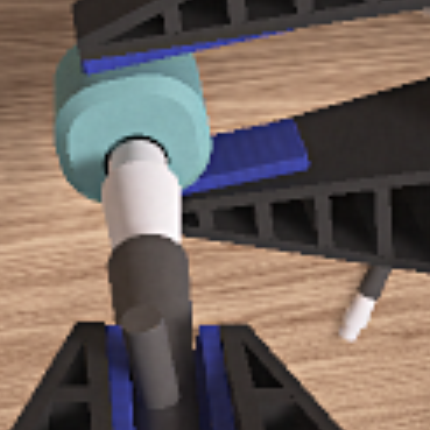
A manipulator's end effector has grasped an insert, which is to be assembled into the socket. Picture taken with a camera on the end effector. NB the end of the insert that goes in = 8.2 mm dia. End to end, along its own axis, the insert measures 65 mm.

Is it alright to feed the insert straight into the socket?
Yes. It's lined up and straight, so push it straight in.
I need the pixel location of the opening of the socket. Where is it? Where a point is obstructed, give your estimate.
(136, 162)
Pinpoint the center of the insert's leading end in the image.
(137, 163)
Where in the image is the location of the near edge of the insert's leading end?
(134, 140)
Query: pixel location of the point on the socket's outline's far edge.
(138, 189)
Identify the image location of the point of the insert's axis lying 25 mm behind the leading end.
(148, 273)
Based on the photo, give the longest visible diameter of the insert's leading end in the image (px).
55
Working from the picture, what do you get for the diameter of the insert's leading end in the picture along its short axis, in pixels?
45
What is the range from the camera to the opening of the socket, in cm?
17.1 cm
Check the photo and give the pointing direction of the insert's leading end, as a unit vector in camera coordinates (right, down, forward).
[0.00, -0.64, 0.77]
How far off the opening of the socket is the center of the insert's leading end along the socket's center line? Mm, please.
0 mm
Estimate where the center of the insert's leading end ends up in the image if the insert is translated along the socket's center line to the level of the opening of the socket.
(137, 162)
